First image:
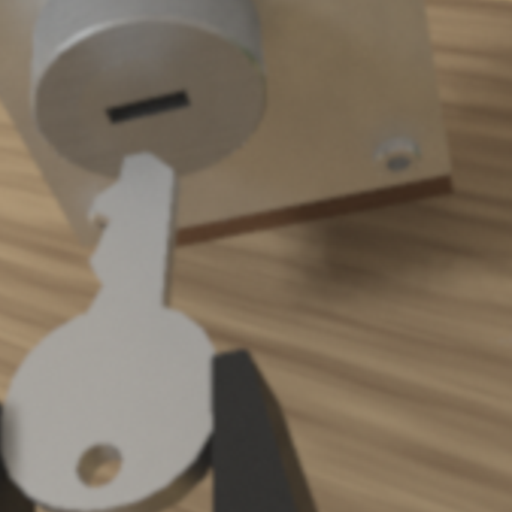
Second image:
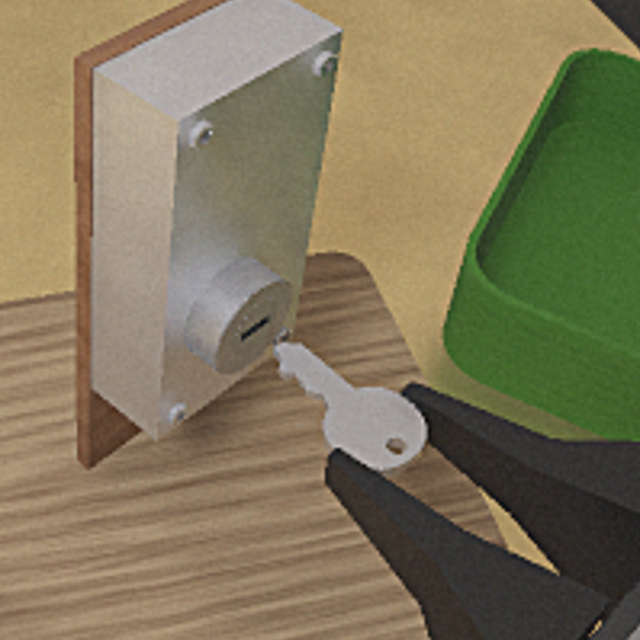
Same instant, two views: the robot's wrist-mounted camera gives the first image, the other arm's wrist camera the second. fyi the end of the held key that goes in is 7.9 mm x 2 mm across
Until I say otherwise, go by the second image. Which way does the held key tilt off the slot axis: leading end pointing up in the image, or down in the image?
Up
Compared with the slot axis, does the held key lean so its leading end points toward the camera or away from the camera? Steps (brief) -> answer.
If it were straight, the held key would be seen about 67° from end-on
It's seen about 63° from end-on
Its tail end leans 67 - 63 = 4° toward the camera, so its leading end points away from the camera
Final answer: Away
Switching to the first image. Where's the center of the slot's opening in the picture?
(147, 107)
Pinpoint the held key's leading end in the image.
(140, 161)
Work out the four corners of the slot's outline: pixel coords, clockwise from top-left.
(103, 108), (185, 89), (191, 105), (111, 124)
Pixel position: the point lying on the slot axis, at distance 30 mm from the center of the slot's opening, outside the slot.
(154, 360)
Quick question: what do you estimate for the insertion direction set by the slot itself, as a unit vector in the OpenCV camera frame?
[0.05, -0.81, 0.59]
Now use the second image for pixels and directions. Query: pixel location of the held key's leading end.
(277, 348)
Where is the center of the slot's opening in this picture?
(254, 328)
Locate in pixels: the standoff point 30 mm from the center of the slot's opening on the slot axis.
(366, 410)
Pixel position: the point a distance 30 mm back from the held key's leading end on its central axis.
(382, 438)
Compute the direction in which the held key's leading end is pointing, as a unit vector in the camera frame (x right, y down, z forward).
[-0.61, -0.62, 0.49]
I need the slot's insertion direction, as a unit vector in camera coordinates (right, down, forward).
[-0.69, -0.58, 0.43]
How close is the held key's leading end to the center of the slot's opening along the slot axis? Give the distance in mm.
7.0 mm
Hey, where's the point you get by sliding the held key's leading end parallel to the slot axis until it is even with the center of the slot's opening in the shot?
(252, 330)
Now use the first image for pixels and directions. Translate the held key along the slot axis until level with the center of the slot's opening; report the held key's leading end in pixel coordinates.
(139, 108)
